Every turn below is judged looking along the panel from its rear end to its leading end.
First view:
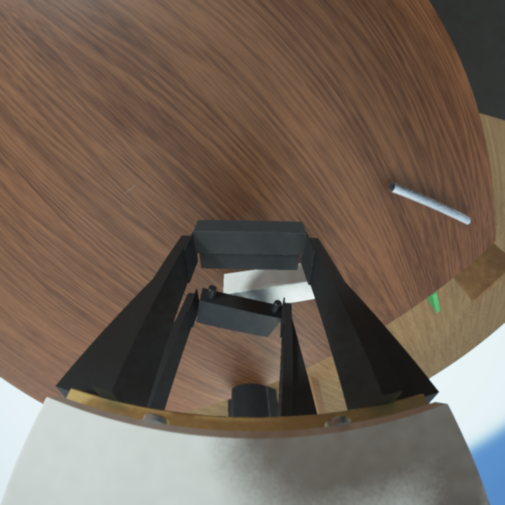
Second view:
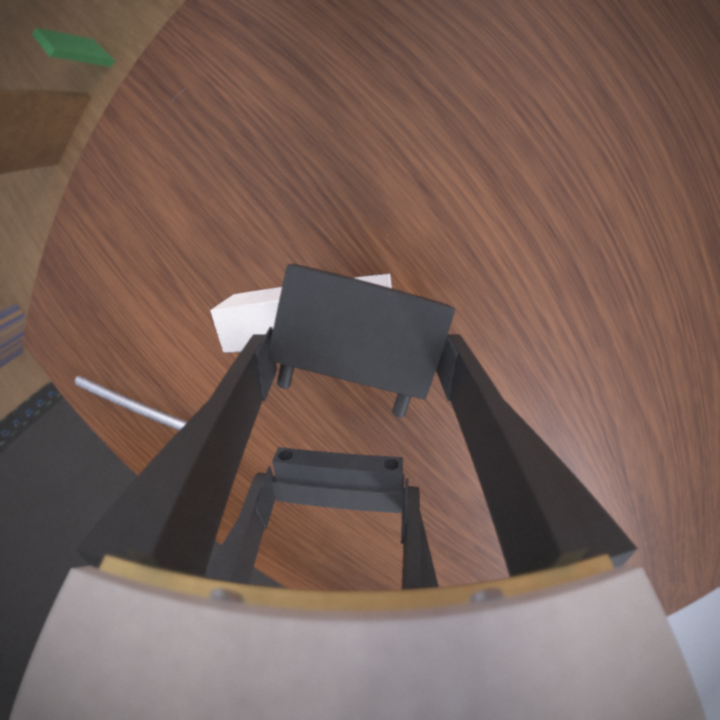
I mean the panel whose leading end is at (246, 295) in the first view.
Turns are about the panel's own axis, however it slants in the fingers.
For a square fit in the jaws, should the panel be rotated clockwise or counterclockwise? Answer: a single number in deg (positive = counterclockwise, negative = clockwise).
+1
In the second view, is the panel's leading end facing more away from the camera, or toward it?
away
